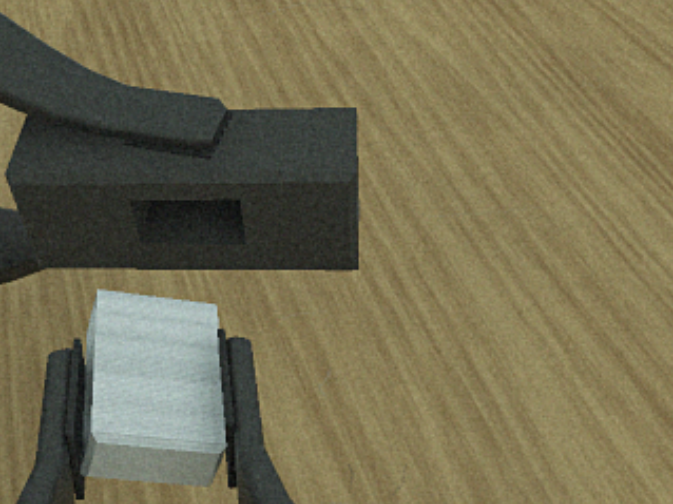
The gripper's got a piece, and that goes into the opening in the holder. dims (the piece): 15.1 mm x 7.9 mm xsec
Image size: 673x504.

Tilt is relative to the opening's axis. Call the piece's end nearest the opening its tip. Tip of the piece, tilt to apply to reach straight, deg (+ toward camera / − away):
7.2°

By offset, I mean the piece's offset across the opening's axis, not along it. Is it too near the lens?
Yes

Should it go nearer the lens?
No

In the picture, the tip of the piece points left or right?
left

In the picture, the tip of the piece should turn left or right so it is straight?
right

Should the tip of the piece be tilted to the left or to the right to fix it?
The tip should be tilted to the right.

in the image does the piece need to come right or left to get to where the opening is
right

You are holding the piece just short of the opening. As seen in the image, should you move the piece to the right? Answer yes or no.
Yes

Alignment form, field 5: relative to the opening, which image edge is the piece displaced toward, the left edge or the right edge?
Left edge

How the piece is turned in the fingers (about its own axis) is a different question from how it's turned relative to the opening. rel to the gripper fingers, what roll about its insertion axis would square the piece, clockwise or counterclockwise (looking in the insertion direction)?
counterclockwise

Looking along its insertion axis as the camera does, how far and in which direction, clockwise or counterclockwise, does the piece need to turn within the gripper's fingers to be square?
It needs to turn 15.7° counterclockwise in the fingers.

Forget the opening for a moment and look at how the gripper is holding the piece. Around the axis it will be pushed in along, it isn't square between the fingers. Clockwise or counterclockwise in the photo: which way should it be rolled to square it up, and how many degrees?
counterclockwise, 15.7 degrees

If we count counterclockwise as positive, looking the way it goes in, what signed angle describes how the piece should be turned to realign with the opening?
20.7°

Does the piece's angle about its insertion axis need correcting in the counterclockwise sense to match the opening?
Yes.

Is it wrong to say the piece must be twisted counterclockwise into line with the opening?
No
